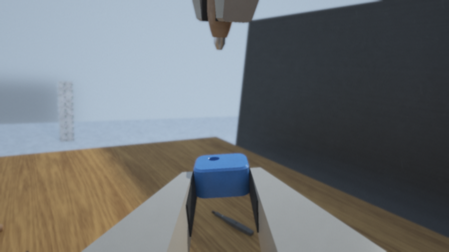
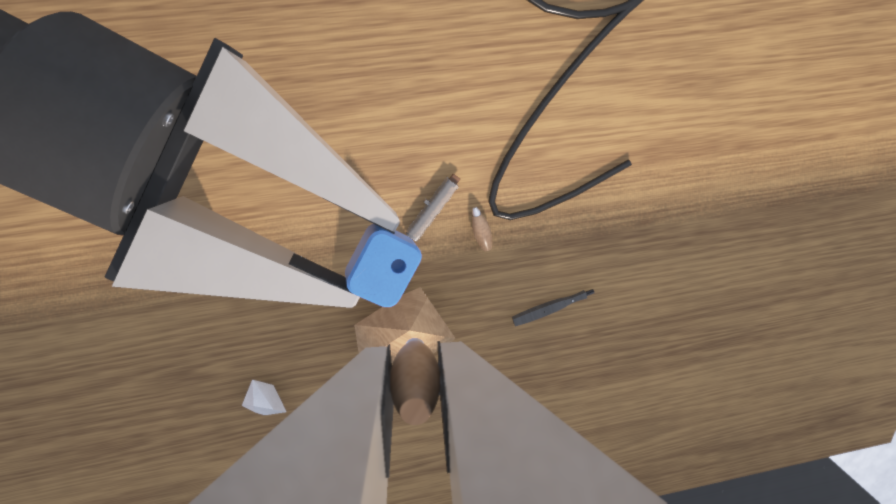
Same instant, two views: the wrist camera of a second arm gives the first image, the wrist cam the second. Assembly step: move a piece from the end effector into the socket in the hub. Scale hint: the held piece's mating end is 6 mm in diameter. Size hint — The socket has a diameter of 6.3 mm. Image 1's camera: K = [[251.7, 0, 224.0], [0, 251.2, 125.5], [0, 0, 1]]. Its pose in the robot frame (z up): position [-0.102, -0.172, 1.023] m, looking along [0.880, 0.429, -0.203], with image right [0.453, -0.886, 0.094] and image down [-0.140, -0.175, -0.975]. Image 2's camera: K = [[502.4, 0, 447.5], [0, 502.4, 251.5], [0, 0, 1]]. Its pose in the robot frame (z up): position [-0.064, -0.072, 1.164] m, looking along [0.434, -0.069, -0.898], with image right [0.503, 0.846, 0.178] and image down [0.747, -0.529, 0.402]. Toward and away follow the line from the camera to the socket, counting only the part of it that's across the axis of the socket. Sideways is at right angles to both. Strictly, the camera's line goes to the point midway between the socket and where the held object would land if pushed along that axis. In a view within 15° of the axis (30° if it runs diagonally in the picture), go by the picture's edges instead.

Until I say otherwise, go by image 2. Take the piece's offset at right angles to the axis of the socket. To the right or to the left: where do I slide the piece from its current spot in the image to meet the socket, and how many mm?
To the right, 5.8 mm
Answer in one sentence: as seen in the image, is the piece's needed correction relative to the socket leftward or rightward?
Its needed correction is rightward.
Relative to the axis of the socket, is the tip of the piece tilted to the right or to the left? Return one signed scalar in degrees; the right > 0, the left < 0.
10
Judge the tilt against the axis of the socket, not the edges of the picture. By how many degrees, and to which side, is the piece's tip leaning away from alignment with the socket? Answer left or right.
10 degrees, right
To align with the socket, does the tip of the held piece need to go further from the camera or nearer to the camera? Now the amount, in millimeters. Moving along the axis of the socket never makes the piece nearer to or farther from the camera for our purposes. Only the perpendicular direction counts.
nearer, 4.0 mm
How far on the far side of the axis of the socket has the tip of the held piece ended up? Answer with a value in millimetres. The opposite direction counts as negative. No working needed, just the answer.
4.0
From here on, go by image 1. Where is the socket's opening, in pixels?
(213, 158)
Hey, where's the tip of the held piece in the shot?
(219, 49)
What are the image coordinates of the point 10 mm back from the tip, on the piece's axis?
(219, 29)
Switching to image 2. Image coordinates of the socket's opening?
(398, 266)
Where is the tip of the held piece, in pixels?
(414, 342)
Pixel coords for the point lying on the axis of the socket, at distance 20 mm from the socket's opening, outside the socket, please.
(406, 281)
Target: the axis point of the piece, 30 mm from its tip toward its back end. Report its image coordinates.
(415, 397)
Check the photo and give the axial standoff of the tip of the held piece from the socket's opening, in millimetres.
60.2 mm
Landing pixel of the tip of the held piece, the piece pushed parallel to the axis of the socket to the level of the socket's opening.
(389, 280)
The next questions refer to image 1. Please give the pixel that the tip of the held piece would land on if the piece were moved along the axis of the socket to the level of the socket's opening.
(226, 158)
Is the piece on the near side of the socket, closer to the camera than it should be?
Yes
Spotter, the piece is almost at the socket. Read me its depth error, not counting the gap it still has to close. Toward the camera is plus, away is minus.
+0.8 mm
